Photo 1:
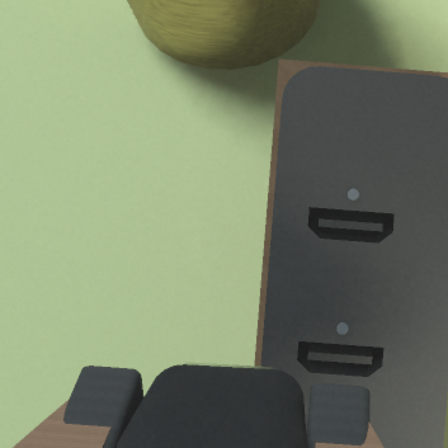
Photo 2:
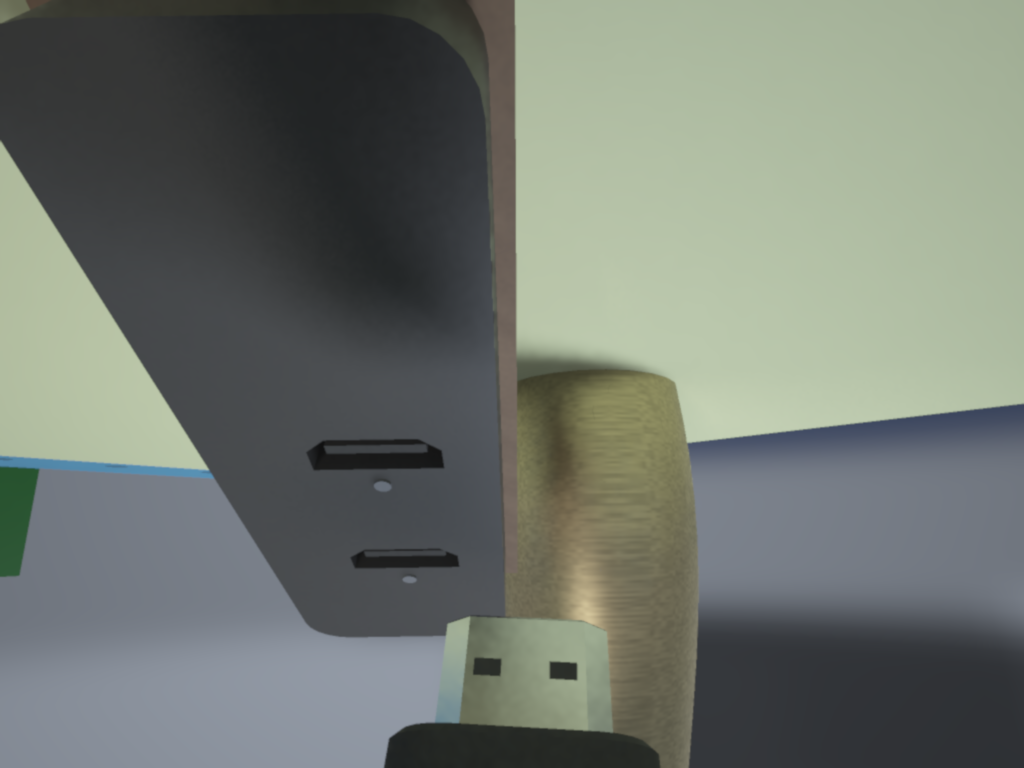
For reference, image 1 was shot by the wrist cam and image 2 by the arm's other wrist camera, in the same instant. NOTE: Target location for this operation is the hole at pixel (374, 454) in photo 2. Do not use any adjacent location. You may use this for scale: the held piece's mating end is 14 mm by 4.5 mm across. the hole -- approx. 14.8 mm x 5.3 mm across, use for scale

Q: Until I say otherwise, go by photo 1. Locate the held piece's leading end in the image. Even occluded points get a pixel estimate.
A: (232, 379)
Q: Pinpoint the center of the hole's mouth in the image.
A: (340, 359)
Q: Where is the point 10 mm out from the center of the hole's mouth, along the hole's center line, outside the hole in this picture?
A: (340, 377)
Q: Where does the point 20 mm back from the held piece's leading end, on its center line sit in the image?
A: (219, 432)
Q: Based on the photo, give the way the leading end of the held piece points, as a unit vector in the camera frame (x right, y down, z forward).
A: [-0.08, 0.00, 1.00]
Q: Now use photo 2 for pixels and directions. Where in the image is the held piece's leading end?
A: (526, 626)
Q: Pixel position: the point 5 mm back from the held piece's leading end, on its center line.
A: (524, 687)
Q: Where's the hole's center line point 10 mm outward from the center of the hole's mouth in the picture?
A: (359, 536)
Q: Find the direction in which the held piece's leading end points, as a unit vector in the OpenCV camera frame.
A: [0.05, -0.71, 0.70]
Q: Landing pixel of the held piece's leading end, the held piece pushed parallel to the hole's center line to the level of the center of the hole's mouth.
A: (521, 459)
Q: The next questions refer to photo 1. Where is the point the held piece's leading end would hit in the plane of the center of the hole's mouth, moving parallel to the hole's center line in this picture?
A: (247, 345)
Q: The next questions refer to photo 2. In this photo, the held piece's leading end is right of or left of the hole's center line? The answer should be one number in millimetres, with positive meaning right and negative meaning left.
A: 16.1
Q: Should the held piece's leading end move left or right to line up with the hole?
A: Left
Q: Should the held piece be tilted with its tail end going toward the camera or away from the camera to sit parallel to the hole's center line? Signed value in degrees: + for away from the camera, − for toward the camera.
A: -1
